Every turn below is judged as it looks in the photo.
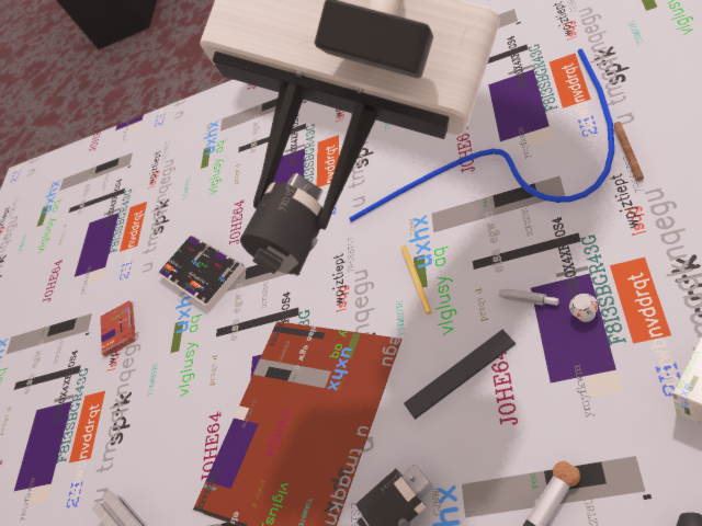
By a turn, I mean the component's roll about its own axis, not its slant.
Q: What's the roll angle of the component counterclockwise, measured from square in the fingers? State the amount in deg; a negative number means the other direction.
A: -25
